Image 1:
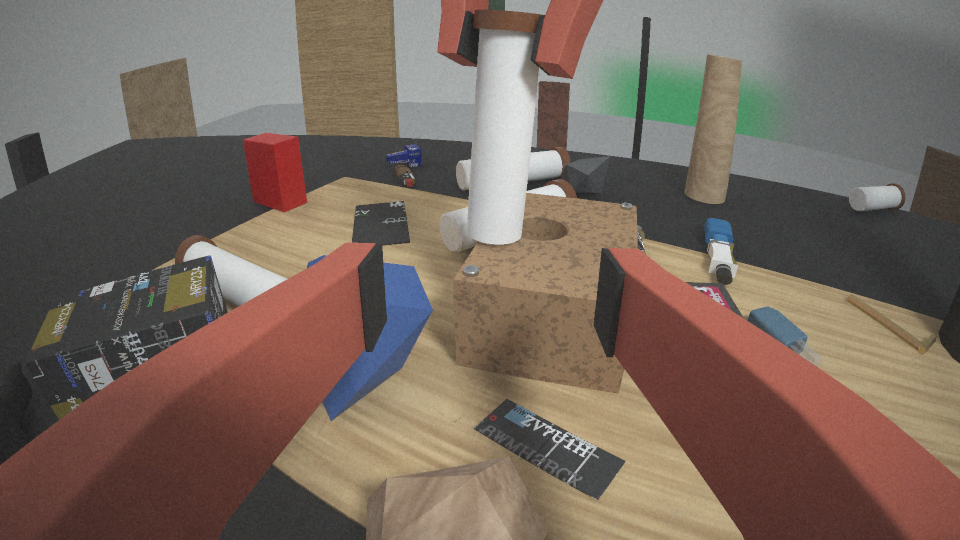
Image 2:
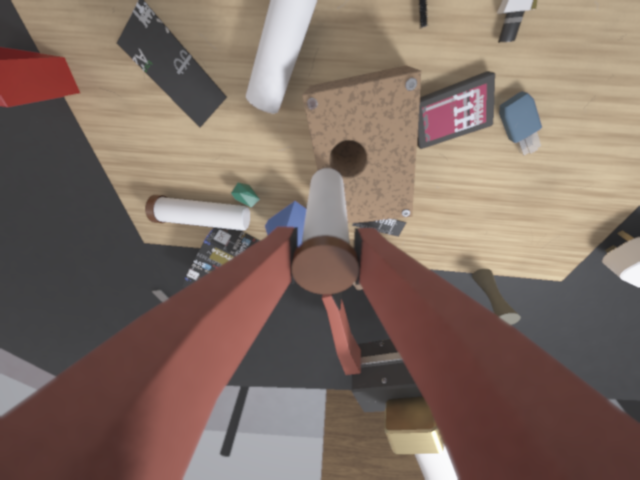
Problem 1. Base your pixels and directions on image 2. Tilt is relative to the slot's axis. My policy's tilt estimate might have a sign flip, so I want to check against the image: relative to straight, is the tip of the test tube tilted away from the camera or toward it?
The tip is tilted away from the camera.
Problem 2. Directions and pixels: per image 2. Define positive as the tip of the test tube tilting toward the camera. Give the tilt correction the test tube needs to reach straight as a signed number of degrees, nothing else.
2.8
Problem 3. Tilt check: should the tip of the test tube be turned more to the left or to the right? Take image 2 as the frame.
right
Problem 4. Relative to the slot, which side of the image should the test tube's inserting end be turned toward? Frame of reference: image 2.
Right
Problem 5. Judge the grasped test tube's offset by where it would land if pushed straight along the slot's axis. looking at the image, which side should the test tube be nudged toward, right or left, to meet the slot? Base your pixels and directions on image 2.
right
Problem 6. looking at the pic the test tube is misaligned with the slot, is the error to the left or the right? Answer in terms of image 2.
to the left
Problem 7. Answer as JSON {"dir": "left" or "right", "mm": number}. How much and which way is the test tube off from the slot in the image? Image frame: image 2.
{"dir": "left", "mm": 14.0}
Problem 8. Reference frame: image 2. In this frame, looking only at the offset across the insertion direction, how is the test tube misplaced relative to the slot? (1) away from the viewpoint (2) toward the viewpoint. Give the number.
1
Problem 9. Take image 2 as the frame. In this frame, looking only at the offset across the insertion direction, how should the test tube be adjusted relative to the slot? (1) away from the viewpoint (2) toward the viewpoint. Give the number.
2
